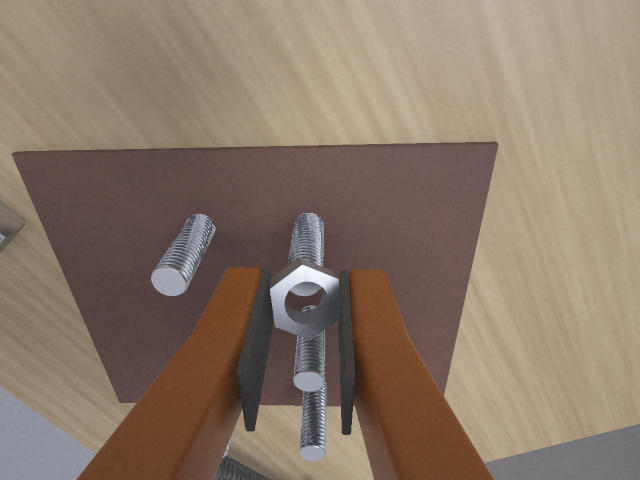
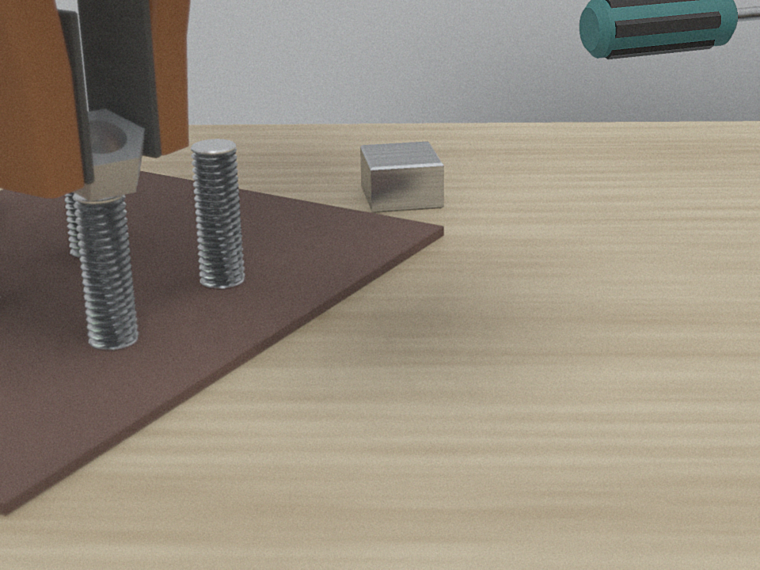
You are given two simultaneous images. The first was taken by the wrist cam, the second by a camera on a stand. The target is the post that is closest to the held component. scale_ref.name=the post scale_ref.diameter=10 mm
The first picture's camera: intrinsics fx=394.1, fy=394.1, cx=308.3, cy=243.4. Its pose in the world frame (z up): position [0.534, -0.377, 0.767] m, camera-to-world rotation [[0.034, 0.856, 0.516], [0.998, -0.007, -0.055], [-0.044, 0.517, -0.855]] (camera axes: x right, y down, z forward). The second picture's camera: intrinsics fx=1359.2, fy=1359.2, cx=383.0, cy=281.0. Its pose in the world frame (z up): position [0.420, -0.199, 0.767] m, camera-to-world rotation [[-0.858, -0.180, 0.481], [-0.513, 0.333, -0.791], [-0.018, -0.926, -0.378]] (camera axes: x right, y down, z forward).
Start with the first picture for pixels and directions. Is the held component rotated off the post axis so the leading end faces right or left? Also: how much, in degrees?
7° left
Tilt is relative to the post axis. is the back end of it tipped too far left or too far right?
right
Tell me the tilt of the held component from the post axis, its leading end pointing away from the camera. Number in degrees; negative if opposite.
21
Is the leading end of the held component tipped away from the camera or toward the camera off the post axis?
away
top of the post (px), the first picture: [303, 282]
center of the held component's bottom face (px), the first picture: [303, 292]
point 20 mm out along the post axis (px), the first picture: [298, 337]
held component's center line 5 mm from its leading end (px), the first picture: [305, 298]
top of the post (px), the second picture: [98, 192]
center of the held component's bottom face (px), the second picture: [96, 172]
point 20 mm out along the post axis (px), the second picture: [88, 91]
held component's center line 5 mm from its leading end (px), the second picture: [97, 151]
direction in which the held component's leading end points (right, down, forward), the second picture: [-0.19, 0.74, 0.65]
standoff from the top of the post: 4.0 mm
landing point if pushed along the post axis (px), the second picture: [98, 192]
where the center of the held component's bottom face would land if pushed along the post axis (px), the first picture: [304, 282]
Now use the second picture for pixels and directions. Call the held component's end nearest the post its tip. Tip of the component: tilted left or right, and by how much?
Left by 8°
